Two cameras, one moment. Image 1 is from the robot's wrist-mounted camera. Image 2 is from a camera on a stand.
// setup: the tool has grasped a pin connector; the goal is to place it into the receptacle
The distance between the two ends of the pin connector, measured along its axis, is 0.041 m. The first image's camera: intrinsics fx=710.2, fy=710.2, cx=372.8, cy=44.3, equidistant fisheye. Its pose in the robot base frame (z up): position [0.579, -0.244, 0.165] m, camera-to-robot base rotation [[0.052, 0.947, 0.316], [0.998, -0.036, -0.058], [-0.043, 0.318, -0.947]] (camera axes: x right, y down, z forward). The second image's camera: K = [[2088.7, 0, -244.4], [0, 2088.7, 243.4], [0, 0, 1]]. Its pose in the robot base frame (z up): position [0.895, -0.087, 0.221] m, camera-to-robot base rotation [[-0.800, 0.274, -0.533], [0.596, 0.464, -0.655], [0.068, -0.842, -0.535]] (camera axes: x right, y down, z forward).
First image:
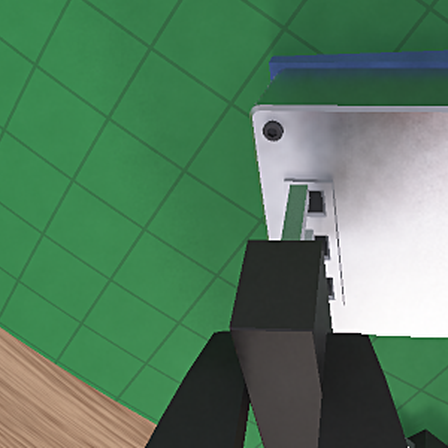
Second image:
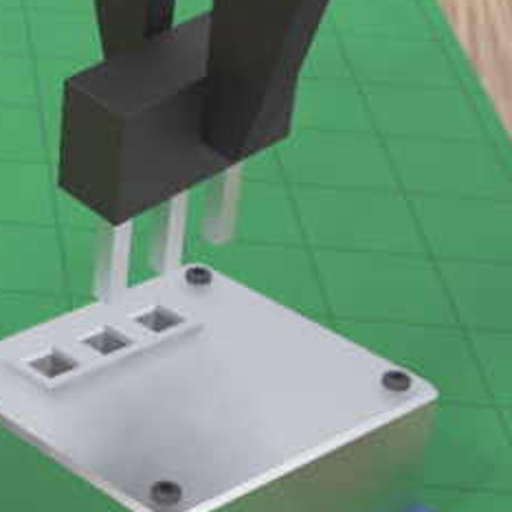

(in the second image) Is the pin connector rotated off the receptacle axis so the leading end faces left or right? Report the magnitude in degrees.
1° right

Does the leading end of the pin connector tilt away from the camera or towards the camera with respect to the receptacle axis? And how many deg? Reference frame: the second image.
11° away

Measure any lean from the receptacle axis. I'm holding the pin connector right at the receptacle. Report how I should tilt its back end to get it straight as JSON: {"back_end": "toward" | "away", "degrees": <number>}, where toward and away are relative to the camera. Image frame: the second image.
{"back_end": "away", "degrees": 11}

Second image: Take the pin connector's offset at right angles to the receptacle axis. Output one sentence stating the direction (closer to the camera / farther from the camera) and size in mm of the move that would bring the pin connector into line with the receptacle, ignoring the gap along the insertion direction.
Move it 7 mm closer to the camera.

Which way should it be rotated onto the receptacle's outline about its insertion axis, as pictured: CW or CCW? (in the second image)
CCW

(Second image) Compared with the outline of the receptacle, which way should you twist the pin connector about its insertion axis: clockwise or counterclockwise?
Twist it counterclockwise.

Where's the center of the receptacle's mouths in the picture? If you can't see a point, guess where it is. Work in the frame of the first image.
(314, 247)

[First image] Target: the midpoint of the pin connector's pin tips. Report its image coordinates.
(305, 235)

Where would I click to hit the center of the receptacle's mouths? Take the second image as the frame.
(104, 339)

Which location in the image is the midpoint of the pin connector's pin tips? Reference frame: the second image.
(163, 265)

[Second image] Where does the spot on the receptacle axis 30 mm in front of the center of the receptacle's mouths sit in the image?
(122, 173)

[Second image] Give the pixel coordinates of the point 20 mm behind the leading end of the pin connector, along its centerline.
(174, 167)

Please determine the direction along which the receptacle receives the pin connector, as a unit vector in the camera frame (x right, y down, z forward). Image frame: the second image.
[-0.01, 0.88, 0.47]

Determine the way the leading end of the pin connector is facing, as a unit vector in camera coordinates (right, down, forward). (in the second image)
[0.04, 0.78, 0.63]

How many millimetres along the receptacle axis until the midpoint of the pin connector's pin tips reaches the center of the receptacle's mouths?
11 mm

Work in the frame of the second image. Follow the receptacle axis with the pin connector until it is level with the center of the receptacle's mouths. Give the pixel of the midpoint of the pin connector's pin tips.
(156, 323)

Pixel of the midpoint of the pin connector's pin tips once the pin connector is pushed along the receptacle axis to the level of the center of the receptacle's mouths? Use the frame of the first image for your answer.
(315, 208)
